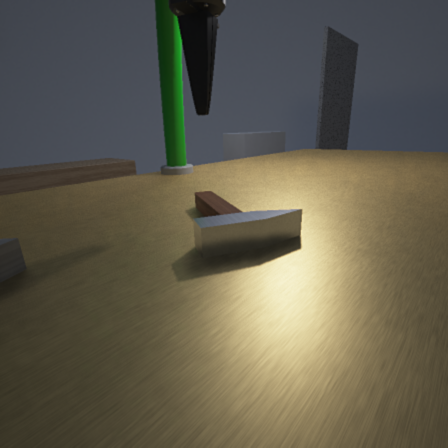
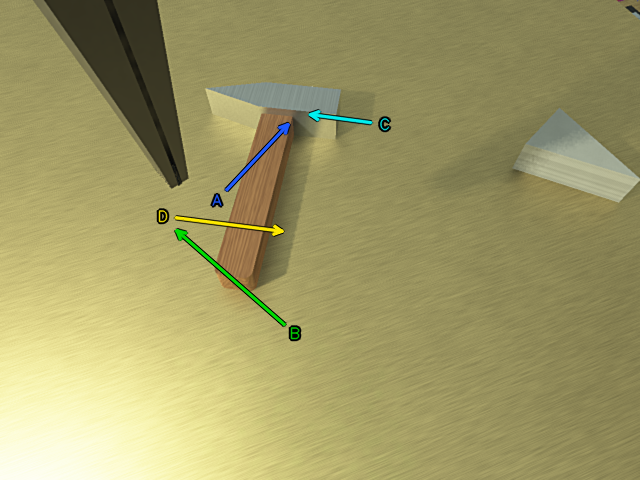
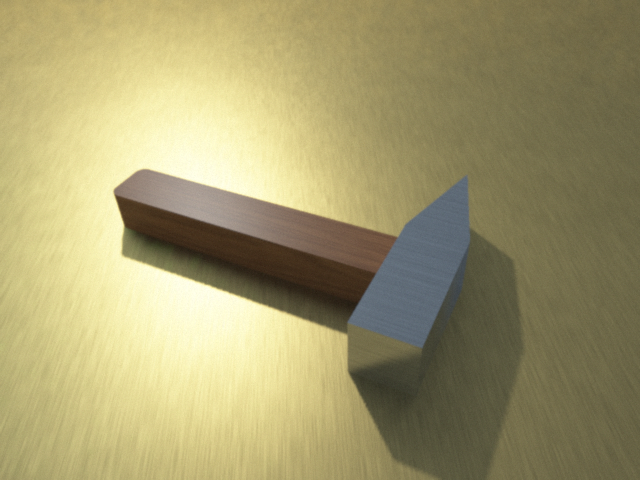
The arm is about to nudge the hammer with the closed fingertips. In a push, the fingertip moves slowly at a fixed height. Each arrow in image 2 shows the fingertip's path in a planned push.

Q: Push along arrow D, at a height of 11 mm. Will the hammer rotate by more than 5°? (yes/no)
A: yes
